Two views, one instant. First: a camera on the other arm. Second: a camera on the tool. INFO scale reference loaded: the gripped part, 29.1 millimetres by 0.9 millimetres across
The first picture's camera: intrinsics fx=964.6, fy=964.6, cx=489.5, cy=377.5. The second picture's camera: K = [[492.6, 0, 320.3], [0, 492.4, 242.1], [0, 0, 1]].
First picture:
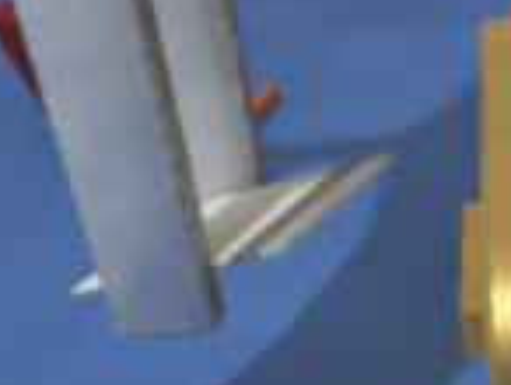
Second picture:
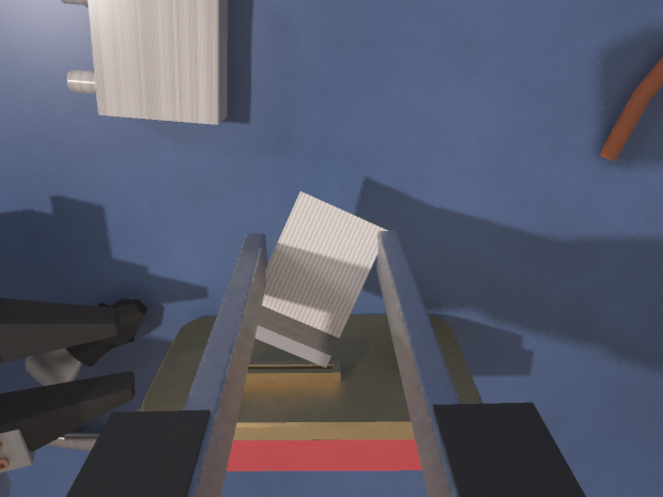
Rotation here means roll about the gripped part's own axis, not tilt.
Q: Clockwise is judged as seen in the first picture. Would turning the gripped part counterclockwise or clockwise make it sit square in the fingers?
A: counterclockwise

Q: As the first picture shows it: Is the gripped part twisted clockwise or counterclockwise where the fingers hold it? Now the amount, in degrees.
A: clockwise, 5°

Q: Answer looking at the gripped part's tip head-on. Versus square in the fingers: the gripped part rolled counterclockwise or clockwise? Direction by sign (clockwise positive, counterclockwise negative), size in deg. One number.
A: 5

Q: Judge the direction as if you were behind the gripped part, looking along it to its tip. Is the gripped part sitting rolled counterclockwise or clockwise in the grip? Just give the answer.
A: counterclockwise
